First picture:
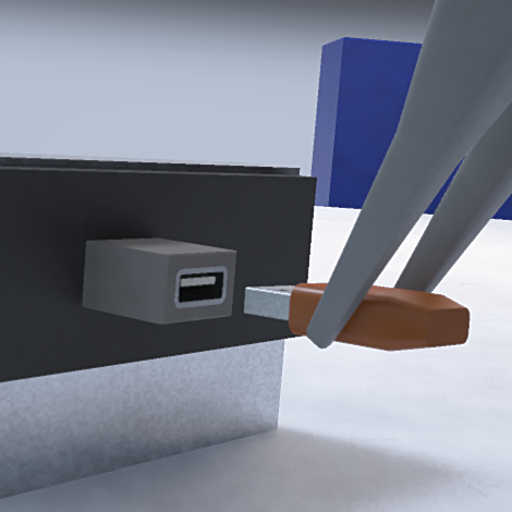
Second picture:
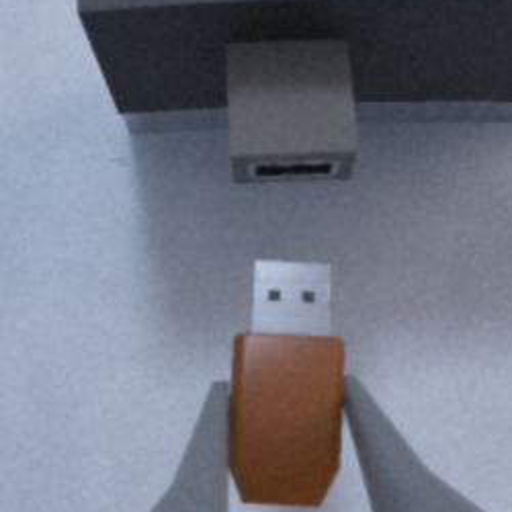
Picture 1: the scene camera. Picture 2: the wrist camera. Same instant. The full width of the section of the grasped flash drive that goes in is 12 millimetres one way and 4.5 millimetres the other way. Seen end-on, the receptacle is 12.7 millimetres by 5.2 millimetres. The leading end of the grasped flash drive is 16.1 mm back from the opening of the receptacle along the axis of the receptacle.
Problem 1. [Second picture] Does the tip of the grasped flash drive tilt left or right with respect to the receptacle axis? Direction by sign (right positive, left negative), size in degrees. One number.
5

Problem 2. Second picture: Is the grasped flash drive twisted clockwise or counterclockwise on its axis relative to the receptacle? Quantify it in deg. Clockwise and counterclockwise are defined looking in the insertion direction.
Clockwise, 1 degree

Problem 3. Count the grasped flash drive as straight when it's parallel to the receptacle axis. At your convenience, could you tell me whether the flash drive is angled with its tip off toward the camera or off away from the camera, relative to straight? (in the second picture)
Away

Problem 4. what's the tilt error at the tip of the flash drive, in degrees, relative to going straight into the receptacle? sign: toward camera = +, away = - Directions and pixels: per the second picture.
-3°

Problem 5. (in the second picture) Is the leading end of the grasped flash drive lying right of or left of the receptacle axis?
Left

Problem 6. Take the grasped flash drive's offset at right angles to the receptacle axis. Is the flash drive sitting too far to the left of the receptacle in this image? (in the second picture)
Yes
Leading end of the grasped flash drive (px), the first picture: (267, 299)
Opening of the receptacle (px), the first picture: (201, 286)
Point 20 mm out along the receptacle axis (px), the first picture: (288, 303)
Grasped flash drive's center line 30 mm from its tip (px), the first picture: (408, 321)
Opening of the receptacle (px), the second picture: (293, 169)
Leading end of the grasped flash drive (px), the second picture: (291, 264)
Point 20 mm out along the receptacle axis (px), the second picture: (300, 288)
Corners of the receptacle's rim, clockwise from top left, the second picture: (254, 165), (333, 162), (330, 173), (254, 176)
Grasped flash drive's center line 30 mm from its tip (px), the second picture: (283, 456)
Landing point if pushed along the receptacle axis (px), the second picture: (286, 169)
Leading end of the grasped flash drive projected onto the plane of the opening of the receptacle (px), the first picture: (197, 285)
